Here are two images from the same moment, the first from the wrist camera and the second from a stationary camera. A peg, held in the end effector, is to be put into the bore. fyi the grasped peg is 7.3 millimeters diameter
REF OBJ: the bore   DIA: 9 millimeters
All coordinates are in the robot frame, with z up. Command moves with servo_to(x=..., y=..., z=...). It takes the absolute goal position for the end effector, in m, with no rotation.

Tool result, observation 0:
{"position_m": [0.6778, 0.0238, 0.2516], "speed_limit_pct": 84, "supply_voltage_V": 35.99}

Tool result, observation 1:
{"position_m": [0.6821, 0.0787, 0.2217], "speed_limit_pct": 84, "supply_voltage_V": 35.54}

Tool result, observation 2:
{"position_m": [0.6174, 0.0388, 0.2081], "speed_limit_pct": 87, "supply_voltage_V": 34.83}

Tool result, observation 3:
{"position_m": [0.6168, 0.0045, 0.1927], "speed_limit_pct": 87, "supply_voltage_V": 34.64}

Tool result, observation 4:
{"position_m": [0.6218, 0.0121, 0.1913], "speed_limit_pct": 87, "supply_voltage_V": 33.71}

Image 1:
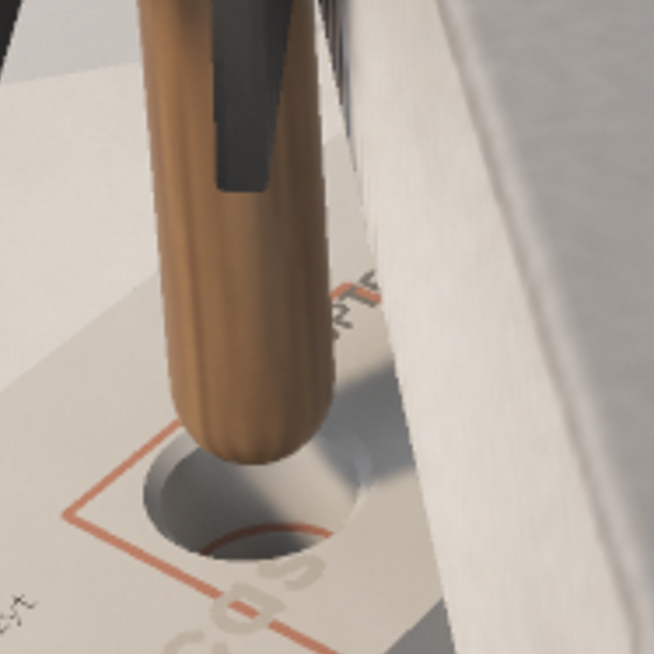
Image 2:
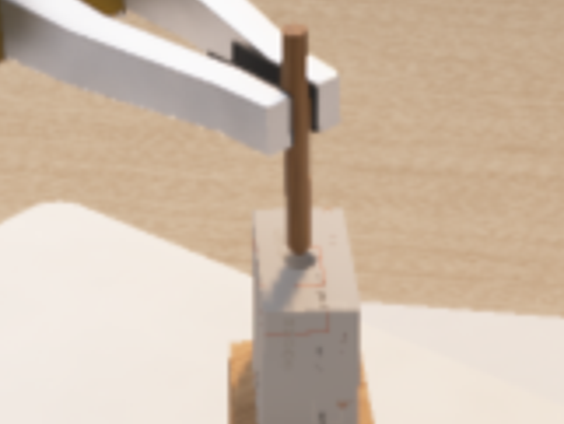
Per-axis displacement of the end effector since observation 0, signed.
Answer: [-0.0560, -0.0117, -0.0603]
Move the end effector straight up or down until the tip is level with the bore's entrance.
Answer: servo_to(x=0.6218, y=0.0121, z=0.1893)
